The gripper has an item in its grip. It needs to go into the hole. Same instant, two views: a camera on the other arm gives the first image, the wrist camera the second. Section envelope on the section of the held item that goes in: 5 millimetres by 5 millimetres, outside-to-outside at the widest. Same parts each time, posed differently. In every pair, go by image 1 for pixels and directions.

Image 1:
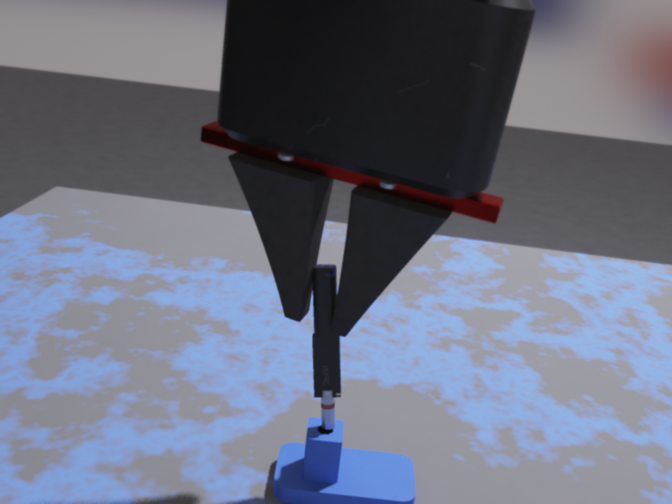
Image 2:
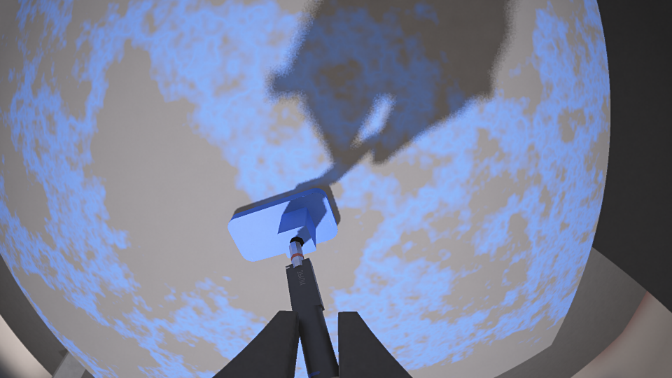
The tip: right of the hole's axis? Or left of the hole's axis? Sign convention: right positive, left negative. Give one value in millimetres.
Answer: 1.0
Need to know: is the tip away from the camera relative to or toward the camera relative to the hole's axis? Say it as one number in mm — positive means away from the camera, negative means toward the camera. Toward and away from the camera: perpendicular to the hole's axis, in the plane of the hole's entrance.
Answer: 0.6
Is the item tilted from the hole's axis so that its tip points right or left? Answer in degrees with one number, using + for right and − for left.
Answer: 7
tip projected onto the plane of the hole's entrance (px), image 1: [328, 428]

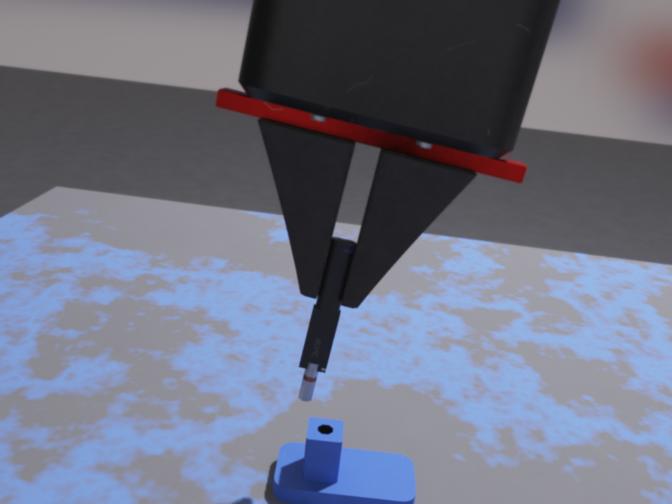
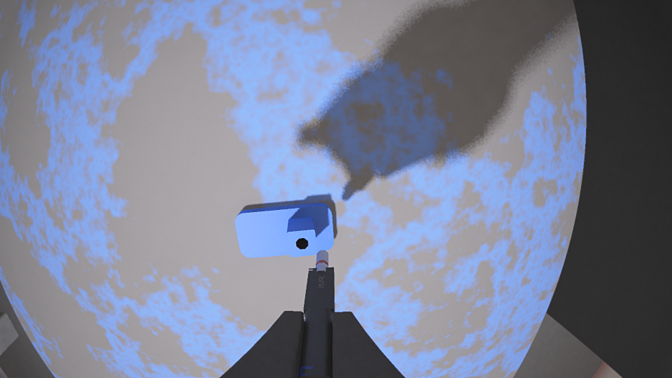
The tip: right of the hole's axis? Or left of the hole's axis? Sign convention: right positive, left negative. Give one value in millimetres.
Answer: -8.8
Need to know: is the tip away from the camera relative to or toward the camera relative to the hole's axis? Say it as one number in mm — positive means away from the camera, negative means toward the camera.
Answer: 0.9
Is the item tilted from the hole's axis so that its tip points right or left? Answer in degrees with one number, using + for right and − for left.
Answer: -8
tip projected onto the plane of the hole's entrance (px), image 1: [302, 425]

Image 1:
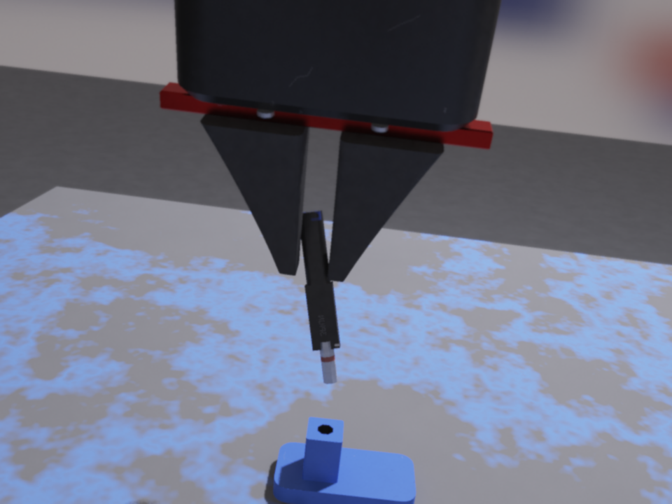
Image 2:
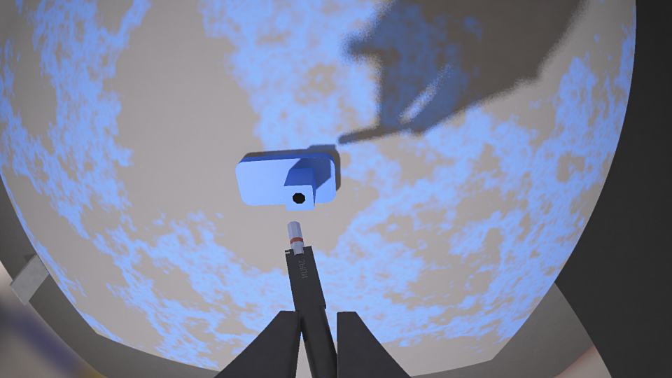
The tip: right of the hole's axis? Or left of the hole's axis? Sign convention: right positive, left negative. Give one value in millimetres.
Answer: 0.0
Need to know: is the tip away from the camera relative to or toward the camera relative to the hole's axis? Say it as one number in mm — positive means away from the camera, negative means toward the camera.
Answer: 0.0
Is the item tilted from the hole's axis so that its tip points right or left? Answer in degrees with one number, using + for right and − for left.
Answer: 13
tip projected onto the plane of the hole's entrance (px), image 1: [325, 429]
